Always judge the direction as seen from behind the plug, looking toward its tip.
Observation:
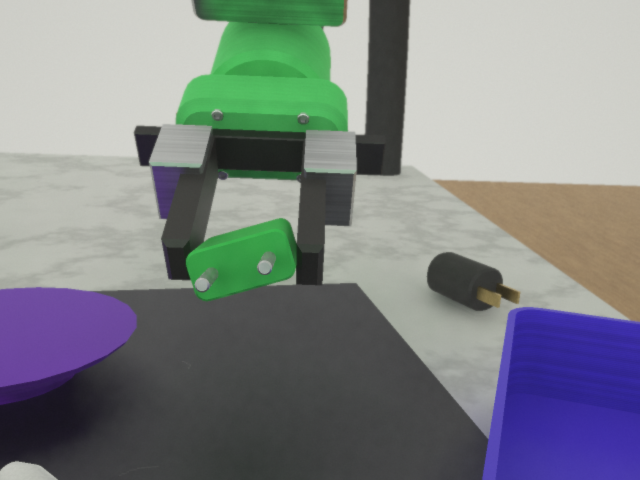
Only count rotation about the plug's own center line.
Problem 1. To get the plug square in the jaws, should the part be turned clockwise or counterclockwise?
Counterclockwise
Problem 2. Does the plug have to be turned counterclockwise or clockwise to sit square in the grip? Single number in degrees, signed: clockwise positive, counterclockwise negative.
-18
